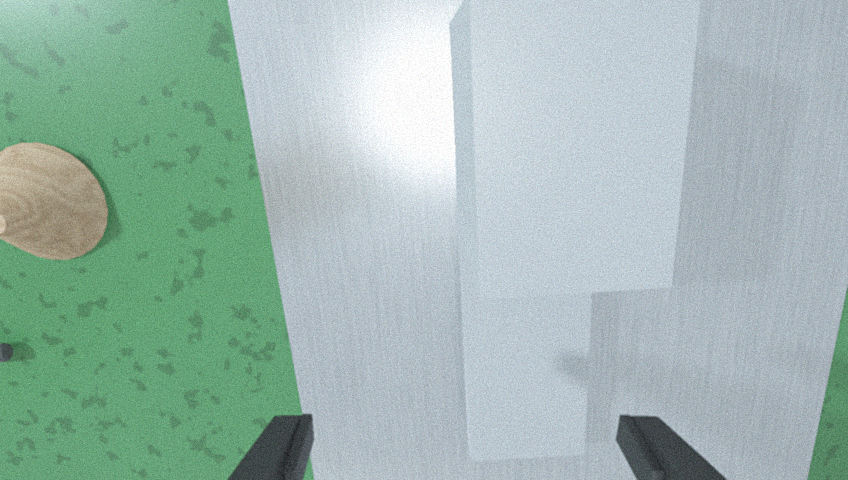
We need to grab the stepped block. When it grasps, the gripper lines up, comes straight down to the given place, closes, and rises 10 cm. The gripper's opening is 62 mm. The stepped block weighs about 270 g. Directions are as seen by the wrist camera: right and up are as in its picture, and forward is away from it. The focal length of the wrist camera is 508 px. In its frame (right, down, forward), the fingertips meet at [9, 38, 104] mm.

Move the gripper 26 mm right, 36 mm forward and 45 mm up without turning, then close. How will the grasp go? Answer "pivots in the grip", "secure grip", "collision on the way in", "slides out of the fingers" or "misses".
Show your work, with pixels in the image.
Open fingertips: [437, 215] and [662, 216]
Their height above the table: 48 mm
Way in: clear.
The fingers overlap it by 25 mm from their tips.
Width at the pads: 45 mm
Once gripped, the pads press on it about 5° from head-on.
Weight: about 270 g
Center of mass: [535, 200], 0 mm horizontally from the middle of where it's gripped
The pads can hold that.
Answer: secure grip

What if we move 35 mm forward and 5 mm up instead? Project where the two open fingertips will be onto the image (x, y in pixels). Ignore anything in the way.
[341, 358] and [567, 359]

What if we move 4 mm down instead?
[313, 444] and [616, 445]

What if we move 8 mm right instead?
[351, 424] and [653, 424]

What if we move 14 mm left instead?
[245, 425] and [548, 425]
